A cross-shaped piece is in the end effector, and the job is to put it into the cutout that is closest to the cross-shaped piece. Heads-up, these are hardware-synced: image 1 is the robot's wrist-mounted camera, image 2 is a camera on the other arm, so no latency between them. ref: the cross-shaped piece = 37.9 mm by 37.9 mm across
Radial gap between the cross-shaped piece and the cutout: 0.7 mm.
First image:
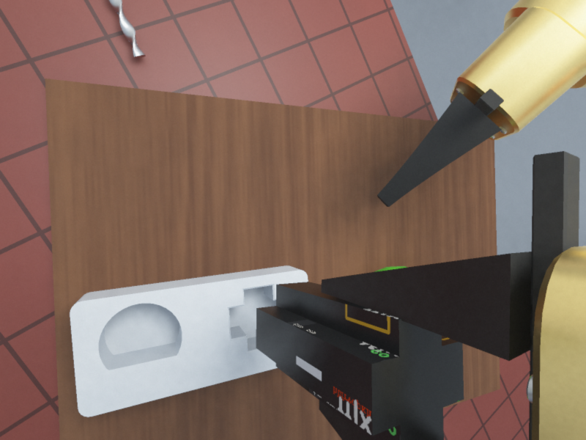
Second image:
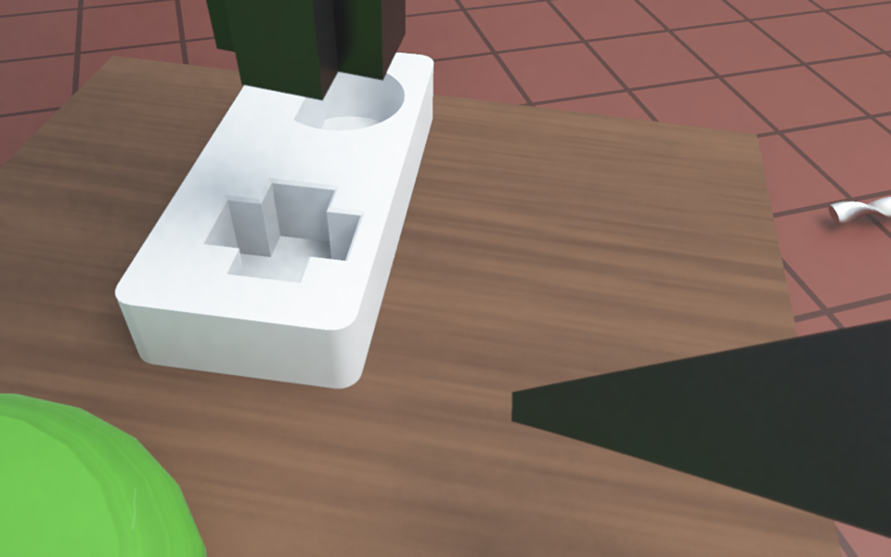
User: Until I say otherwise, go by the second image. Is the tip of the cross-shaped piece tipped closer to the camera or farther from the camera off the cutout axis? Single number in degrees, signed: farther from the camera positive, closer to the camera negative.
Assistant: +7

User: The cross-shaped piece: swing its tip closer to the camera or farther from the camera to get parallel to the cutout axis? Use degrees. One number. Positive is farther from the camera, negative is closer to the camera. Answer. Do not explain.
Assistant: -7

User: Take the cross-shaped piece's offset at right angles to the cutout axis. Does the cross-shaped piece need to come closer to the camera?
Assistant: No.

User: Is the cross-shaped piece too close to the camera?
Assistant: Yes.

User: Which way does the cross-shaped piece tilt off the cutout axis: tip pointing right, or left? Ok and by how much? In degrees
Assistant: right, 1°

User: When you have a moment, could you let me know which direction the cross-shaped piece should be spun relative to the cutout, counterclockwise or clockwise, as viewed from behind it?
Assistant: Counterclockwise

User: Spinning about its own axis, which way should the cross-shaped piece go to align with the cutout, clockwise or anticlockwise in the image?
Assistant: It should go anticlockwise.
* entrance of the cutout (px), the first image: [260, 318]
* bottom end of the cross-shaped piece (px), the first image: [292, 322]
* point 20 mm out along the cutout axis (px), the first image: [270, 327]
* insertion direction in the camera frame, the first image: [-0.38, 0.00, 0.92]
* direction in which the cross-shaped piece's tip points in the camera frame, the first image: [-0.49, 0.04, 0.87]
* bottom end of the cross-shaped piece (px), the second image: [313, 41]
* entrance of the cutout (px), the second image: [283, 226]
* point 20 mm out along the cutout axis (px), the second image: [274, 167]
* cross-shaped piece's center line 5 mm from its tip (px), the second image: [310, 21]
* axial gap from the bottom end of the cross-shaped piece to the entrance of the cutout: 56.4 mm
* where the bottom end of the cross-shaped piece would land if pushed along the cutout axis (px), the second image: [332, 231]
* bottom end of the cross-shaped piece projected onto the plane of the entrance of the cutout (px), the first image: [258, 297]

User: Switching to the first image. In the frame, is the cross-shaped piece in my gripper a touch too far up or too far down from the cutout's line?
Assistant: up

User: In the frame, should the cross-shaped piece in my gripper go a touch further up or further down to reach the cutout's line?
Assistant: down

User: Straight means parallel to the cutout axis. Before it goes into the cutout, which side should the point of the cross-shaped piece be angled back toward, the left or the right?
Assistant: It should be angled back toward the right.

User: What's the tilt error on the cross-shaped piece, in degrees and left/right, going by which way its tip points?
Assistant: 7° left
